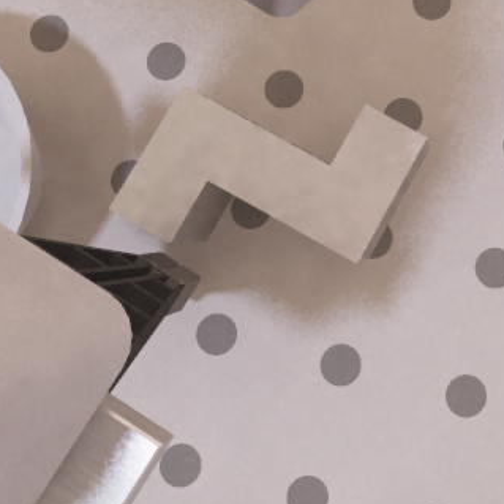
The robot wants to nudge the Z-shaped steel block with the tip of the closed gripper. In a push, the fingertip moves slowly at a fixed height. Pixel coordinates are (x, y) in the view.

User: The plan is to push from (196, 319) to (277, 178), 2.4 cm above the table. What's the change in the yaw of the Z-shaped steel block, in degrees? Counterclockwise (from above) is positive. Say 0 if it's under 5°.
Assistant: 0
